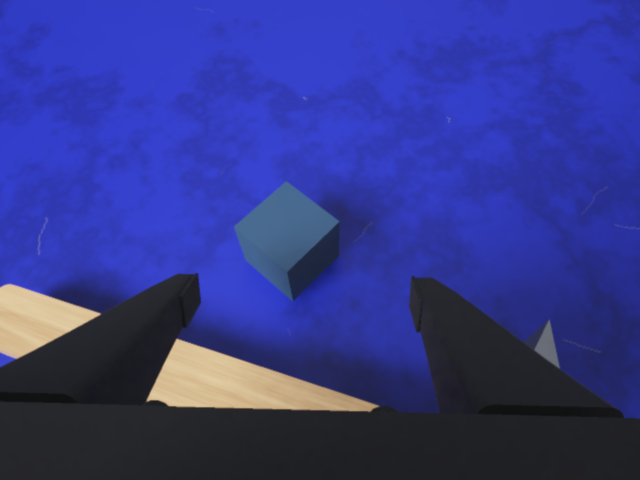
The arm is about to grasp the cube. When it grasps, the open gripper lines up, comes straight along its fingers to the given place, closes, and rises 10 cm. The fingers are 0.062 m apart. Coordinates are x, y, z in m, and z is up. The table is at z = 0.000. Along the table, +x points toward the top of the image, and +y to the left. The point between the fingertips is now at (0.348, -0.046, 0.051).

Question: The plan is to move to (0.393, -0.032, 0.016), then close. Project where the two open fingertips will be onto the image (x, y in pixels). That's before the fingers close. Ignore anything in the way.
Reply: (199, 222) and (351, 223)

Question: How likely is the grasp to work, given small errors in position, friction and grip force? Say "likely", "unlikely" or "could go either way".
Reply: likely
